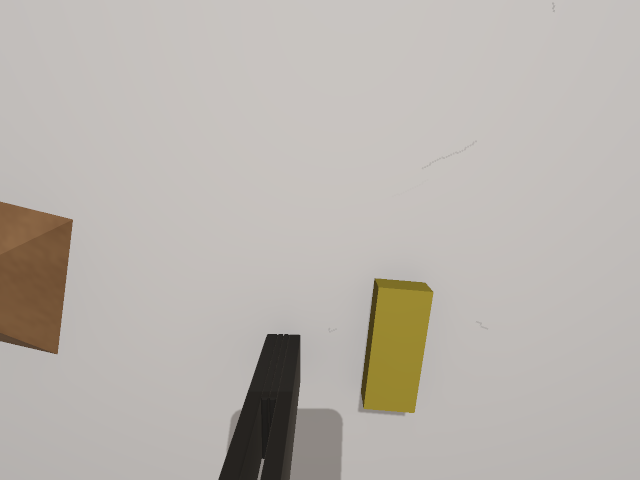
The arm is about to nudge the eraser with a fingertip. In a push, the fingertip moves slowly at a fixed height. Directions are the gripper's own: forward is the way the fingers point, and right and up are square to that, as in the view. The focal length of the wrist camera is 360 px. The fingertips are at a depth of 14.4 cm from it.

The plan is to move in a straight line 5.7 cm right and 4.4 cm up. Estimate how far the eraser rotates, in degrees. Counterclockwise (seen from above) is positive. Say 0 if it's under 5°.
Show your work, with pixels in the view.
The push goes from (284, 357) to (436, 251).
In the view, it goes mostly right.
The center of mass is at (394, 345).
The push's line passes above the center of mass.
Pushing right, above the center of mass, turns it clockwise.
Answer: -34

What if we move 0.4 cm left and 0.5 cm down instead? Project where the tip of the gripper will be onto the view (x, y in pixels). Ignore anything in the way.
(275, 369)

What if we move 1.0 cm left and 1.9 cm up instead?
(258, 313)
